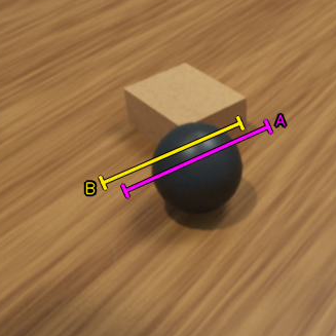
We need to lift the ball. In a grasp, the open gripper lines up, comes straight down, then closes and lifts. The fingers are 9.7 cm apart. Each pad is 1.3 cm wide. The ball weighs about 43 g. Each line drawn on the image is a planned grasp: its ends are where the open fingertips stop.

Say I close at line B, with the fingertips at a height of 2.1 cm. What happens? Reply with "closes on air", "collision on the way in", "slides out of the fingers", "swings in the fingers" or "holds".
slides out of the fingers
